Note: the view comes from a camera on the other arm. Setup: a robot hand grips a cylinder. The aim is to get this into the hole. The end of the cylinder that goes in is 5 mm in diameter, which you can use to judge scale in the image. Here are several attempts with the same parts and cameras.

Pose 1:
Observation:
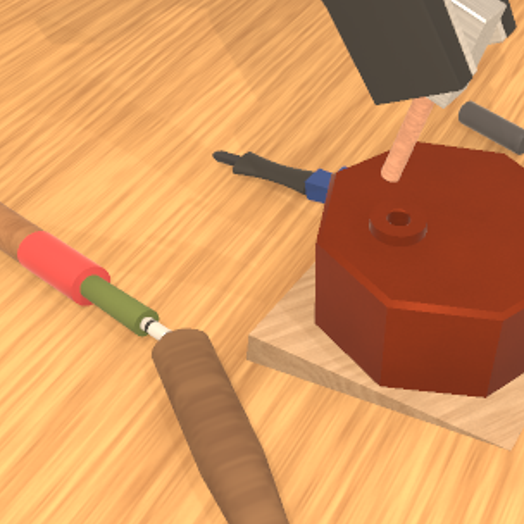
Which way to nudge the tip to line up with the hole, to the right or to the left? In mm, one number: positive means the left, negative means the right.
-3.4

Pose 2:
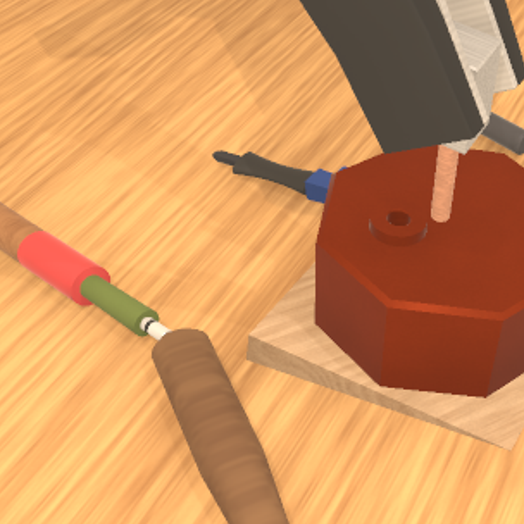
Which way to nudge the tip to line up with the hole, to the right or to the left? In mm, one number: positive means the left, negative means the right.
10.6

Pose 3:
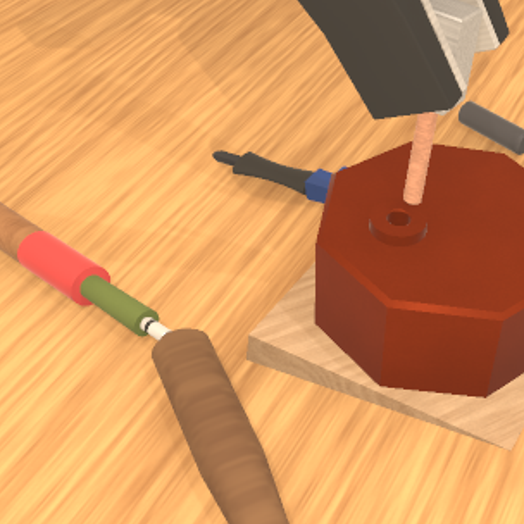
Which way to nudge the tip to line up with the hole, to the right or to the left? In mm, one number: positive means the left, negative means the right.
3.0

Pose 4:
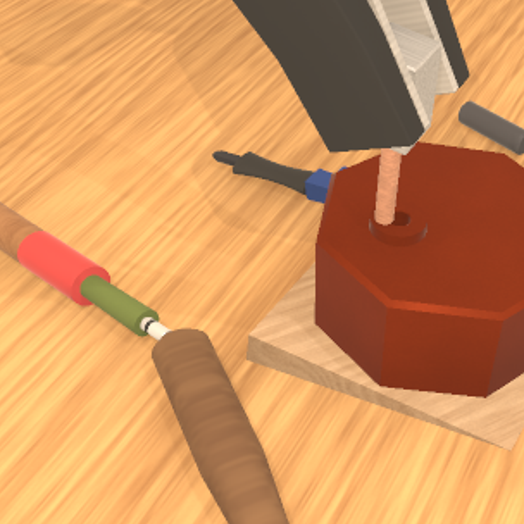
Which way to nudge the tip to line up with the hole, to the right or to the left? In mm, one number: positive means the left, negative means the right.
-3.8
